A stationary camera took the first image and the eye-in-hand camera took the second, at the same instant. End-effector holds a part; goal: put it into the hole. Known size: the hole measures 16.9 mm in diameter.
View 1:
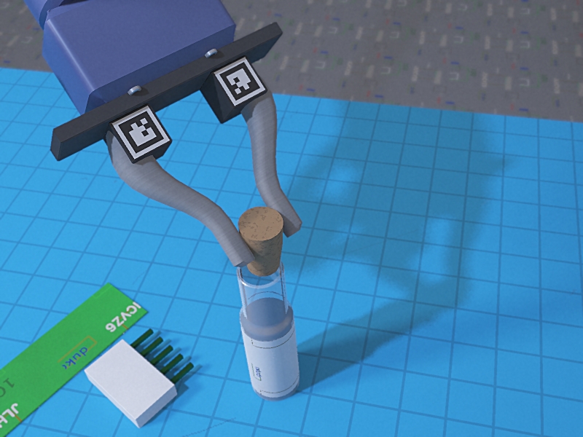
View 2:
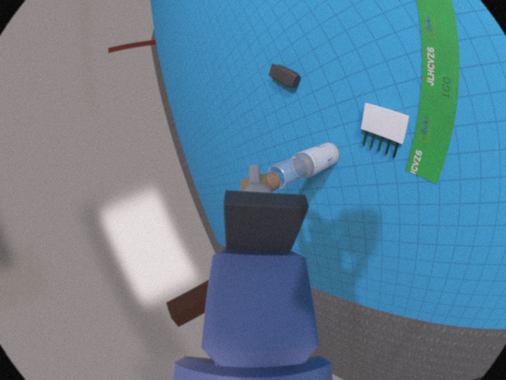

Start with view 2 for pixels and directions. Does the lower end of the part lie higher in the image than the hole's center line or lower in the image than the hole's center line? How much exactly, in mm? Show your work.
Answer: Tip at [274, 180], hole at [276, 177]
Gap along the axis ≈ 2.0 mm
Pushed straight in, it lands at [276, 179]
Its miss has a component of 2.0 px down in the image
Scale that way ≈ 1.29 px/mm
Offset = 2.0 / 1.29 = 1.6 mm
Answer: 1.6 mm lower
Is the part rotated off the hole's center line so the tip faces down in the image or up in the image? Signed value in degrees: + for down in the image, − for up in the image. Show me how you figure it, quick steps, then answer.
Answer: Tip at [274, 180]
10 mm back along its center line: [264, 184]
If it were straight, that would be at [264, 184]
The difference has a component of 0.7 px up in the image
At about 1.35 px/mm, that's 0.7 / 1.35 = 0.5 mm
Its rear end leans asin(0.5 / 10) = 3° that way, so its tip points down in the image
Answer: 3
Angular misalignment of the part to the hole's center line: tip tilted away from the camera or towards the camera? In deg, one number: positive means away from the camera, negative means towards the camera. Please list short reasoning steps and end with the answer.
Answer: If it were straight, the part would be seen about 51° from end-on
It's seen about 54° from end-on
Its rear end leans 54 - 51 = 3° away from the camera, so its tip points towards the camera
Answer: -3
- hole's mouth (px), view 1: [260, 269]
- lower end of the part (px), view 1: [263, 263]
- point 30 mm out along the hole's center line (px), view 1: [253, 218]
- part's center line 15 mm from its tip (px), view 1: [261, 240]
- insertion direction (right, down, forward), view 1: [0.06, 0.69, 0.72]
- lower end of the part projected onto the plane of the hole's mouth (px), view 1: [263, 266]
